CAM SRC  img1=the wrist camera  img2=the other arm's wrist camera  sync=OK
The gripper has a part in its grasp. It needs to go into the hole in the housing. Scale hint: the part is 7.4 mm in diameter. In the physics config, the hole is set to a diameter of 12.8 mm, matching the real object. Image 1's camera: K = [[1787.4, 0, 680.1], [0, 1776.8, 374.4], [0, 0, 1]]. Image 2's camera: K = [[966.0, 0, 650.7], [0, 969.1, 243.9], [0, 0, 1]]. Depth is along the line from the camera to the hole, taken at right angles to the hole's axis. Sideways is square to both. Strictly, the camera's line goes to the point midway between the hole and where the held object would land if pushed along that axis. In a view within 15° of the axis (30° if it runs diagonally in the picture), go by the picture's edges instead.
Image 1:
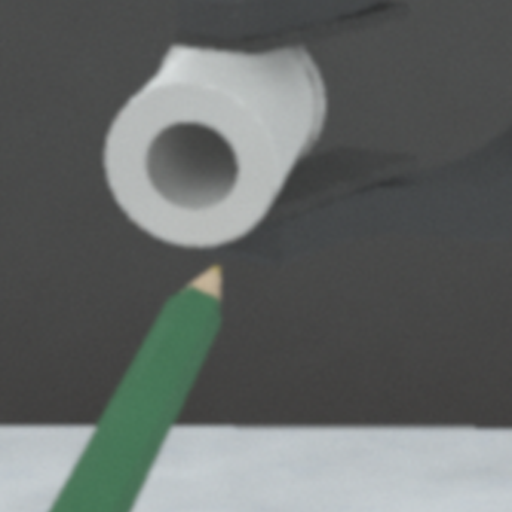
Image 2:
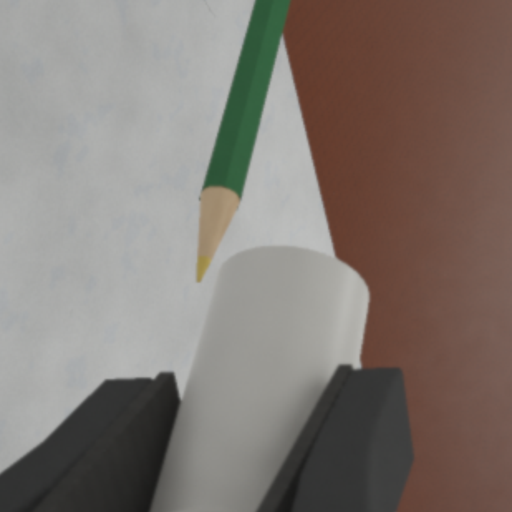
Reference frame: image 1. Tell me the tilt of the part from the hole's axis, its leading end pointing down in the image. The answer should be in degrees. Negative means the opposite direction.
-2

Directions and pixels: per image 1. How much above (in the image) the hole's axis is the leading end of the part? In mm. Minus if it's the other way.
-15.0
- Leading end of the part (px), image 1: (217, 268)
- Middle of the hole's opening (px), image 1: (192, 165)
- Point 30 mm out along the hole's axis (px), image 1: (148, 224)
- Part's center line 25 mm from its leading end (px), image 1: (185, 330)
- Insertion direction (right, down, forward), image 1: [-0.07, -0.35, 0.93]
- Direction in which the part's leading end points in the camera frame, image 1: [-0.07, -0.38, 0.92]
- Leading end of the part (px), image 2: (198, 281)
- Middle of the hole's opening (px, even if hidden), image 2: (294, 287)
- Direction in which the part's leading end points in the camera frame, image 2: [0.07, 0.79, -0.61]
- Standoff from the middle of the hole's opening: 0.5 mm
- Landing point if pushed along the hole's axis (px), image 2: (197, 283)
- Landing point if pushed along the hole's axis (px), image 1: (217, 267)

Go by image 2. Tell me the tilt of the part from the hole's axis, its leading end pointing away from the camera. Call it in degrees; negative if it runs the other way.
-1

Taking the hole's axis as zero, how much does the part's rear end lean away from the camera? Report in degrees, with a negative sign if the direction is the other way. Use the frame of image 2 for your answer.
1
